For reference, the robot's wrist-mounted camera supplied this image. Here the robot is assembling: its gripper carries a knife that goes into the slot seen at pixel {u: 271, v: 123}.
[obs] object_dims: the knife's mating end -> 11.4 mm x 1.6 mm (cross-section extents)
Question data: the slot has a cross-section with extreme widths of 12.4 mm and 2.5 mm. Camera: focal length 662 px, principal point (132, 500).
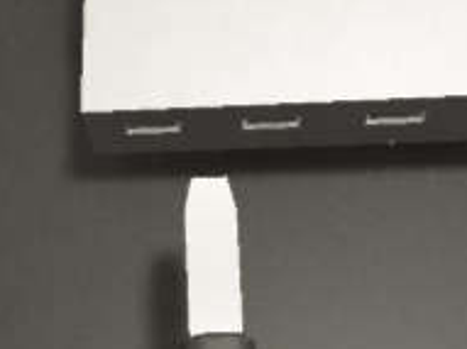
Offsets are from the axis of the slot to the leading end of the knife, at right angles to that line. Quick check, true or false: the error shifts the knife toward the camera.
True

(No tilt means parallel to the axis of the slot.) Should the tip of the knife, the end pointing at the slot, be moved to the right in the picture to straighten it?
Yes

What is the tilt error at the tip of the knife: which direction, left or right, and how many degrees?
Left, 4.1°

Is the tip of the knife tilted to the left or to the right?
The tip is tilted to the left.

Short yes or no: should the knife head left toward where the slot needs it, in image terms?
No

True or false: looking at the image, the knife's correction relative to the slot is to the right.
True

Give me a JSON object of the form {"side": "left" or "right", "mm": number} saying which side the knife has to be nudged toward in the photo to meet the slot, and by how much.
{"side": "right", "mm": 14.6}

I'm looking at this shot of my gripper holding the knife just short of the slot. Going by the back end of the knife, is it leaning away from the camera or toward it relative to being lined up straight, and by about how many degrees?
Toward the camera, 4.7°

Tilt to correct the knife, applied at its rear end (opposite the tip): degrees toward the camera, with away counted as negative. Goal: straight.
-4.7°
